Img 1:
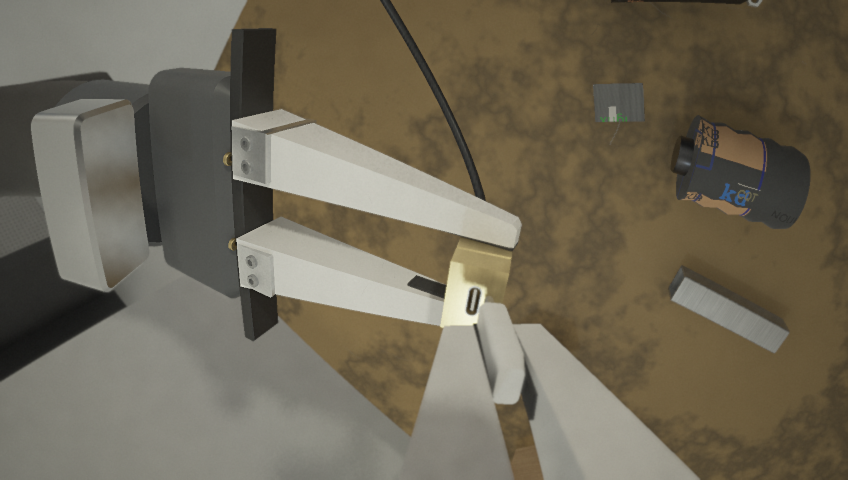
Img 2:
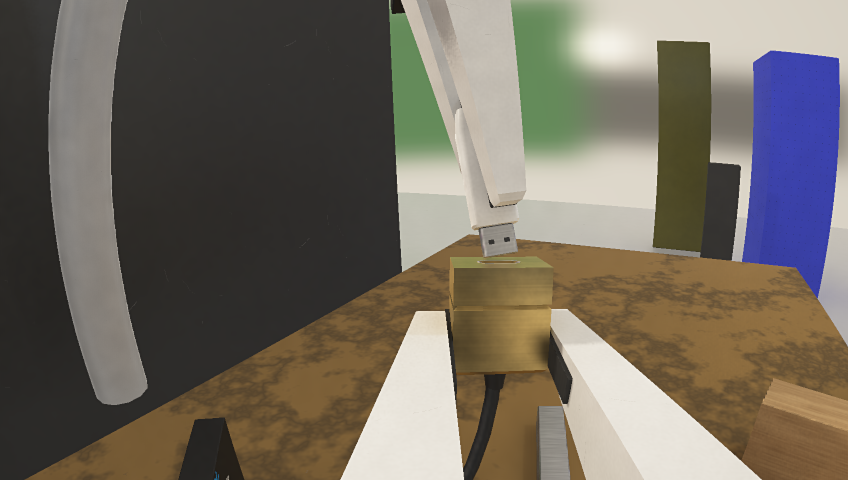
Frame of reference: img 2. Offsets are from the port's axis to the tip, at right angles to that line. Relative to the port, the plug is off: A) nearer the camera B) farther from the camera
B
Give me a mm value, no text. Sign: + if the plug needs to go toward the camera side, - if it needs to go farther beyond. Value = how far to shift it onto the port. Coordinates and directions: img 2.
4.1
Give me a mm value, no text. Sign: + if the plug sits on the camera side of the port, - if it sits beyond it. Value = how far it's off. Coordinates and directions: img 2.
-4.1
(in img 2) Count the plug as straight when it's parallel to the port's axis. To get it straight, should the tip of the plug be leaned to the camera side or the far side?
Lean it 11° to the far side.
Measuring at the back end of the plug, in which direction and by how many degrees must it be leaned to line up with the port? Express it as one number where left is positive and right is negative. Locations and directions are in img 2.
-11°
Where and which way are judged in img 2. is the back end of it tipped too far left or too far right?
left
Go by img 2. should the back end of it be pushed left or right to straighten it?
right
